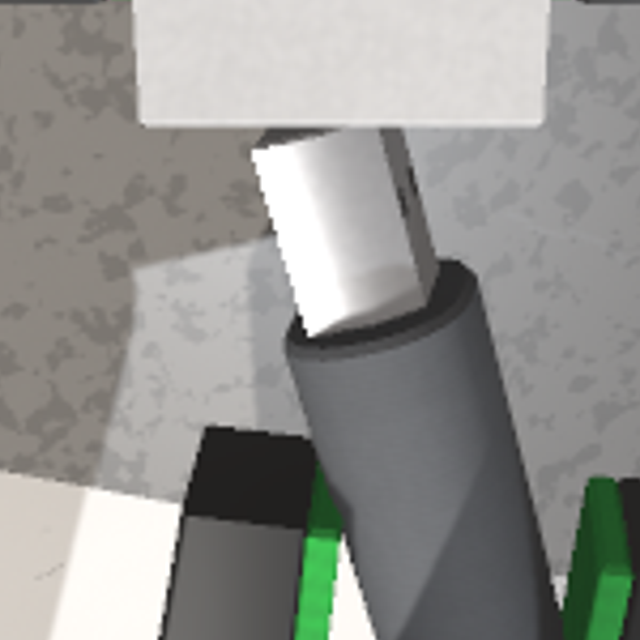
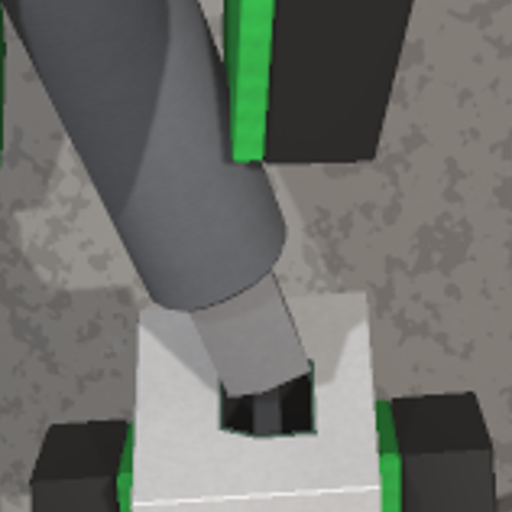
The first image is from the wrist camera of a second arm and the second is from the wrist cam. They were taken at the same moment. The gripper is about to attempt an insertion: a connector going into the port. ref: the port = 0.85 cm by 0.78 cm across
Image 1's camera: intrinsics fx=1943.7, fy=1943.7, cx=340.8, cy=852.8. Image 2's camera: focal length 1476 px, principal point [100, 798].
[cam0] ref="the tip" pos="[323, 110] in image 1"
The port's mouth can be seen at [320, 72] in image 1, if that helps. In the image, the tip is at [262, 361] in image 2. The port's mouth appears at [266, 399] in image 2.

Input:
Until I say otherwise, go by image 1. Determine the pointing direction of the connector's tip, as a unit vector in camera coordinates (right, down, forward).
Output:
[-0.27, -0.77, -0.57]
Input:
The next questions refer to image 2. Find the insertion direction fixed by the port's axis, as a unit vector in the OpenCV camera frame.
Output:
[0.14, 0.51, 0.85]
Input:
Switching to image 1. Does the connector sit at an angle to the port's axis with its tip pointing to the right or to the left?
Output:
Left
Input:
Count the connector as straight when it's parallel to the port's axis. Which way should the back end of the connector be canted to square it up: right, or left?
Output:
It should be canted left.
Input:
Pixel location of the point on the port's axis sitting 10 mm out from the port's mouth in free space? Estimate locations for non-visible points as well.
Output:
[321, 247]
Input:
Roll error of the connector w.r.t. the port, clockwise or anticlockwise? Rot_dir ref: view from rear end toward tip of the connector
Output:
Anticlockwise
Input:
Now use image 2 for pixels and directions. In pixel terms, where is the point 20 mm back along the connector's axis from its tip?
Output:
[178, 173]
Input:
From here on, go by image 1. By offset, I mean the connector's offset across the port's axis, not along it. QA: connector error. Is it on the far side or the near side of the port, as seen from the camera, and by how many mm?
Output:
Far side, 2.0 mm
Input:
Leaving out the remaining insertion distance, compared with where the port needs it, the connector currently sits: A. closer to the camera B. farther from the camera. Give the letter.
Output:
B
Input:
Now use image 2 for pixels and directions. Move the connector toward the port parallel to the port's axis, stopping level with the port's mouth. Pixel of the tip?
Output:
[264, 383]
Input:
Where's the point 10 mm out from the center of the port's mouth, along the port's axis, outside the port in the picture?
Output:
[260, 309]
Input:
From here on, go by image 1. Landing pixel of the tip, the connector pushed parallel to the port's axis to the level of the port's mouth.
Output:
[323, 64]
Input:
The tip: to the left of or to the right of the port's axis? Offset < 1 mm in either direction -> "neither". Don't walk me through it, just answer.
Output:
neither
